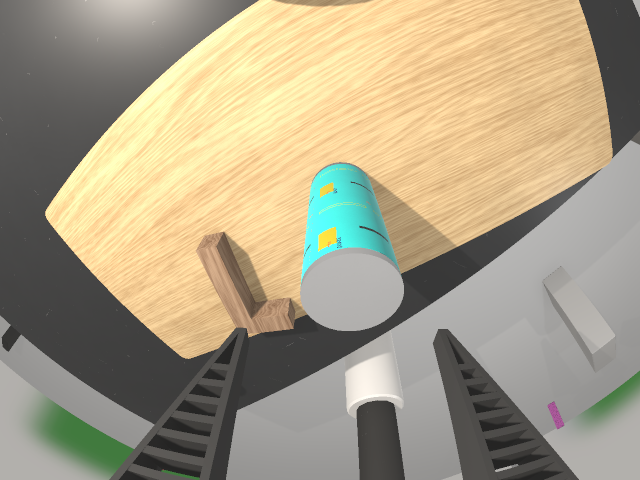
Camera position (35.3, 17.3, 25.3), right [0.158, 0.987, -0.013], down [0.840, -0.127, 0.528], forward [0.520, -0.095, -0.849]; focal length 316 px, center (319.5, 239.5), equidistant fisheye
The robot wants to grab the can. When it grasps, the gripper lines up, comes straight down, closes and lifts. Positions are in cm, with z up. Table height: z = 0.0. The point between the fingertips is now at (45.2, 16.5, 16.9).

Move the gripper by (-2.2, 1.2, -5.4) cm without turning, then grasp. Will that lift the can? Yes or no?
No

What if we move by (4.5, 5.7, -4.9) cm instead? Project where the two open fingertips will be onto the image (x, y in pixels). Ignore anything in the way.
(378, 313) and (492, 309)

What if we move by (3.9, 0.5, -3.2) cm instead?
(288, 337) and (424, 337)
